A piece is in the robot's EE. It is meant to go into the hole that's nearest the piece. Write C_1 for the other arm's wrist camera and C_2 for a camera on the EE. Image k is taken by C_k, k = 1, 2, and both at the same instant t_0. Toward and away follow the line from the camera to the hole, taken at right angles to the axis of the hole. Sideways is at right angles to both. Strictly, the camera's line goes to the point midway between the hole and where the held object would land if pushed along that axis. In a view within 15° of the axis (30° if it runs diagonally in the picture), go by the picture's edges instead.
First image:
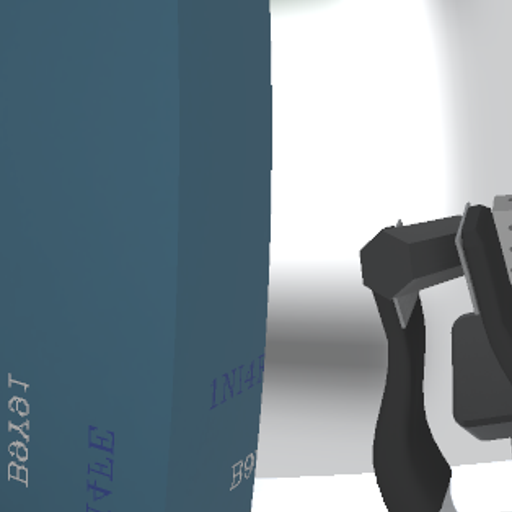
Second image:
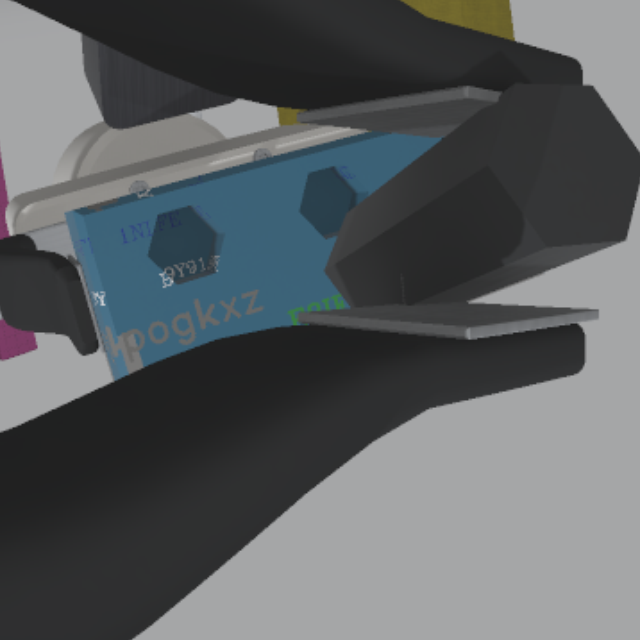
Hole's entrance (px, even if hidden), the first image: (170, 387)
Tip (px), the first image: (385, 265)
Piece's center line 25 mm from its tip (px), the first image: (450, 248)
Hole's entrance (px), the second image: (186, 244)
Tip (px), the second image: (385, 265)
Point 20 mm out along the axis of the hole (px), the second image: (217, 244)
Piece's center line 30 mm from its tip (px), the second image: (561, 167)
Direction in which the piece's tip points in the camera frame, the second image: [-0.43, 0.24, 0.87]
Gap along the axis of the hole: 71.3 mm
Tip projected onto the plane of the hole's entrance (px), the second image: (198, 253)
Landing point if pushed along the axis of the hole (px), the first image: (152, 369)
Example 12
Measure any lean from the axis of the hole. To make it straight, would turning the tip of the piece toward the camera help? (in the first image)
Yes
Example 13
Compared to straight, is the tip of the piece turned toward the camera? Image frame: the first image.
No
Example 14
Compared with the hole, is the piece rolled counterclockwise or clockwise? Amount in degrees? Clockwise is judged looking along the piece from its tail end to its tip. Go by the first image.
Clockwise, 12.1°
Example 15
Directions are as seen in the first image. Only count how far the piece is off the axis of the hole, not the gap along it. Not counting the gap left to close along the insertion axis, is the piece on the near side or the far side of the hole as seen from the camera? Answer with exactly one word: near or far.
far
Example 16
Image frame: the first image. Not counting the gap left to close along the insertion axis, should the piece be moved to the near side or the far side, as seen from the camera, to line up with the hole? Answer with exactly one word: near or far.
near
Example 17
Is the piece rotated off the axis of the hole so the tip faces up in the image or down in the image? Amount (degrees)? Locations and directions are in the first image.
Up, 6.8°
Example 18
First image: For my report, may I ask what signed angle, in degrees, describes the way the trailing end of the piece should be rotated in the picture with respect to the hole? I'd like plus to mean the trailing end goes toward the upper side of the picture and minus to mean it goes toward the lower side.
+6.8°
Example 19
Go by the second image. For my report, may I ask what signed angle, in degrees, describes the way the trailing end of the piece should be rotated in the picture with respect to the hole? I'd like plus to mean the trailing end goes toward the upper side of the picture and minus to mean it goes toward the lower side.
-13.4°
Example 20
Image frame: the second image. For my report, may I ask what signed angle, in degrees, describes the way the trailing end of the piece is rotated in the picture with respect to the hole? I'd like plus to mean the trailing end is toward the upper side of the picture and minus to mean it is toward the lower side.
+13.4°
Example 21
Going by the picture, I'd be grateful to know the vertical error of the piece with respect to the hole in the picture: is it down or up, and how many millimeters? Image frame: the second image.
Down, 1.6 mm
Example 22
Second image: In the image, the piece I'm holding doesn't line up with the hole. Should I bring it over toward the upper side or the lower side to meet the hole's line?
upper
